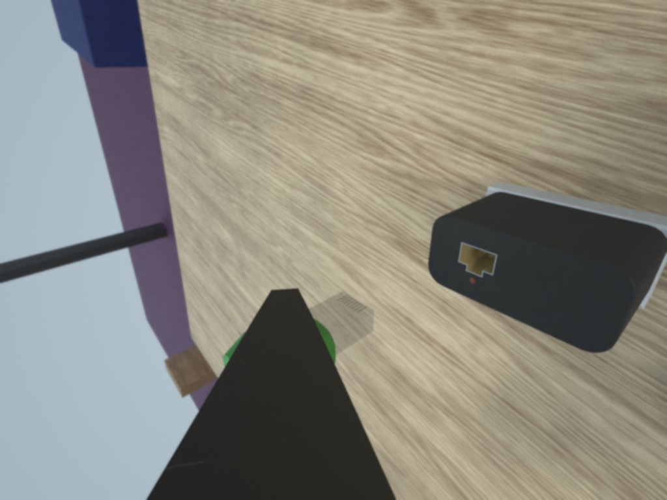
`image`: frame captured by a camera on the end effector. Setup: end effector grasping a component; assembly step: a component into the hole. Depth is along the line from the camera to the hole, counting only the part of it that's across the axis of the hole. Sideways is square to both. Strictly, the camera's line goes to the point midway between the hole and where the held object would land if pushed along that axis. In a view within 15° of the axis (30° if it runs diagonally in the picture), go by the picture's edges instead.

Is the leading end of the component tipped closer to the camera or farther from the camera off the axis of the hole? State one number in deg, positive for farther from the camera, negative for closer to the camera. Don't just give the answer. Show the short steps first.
Leading end at x=357, y=310
10 mm back along its center line: x=329, y=326
If it were straight, that would be at x=329, y=326
The difference has a component of 0.0 px farther from the camera
At about 2.03 px/mm, that's 0.0 / 2.03 = 0.0 mm
Its tail end leans asin(0.0 / 10) = 0° that way
Answer: 0
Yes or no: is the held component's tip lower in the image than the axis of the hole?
No
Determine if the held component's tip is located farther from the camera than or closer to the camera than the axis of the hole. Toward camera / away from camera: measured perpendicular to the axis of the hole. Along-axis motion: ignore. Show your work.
Leading end at x=357, y=310, hole at x=476, y=258
Gap along the axis ≈ 49.8 mm
Pushed straight in, it lands at x=460, y=251
Its miss has a component of 10.0 px farther from the camera
Scale that way ≈ 2.48 px/mm
Offset = 10.0 / 2.48 = 4.0 mm
Answer: Farther
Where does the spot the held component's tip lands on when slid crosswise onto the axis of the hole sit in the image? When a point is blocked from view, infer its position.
x=375, y=321
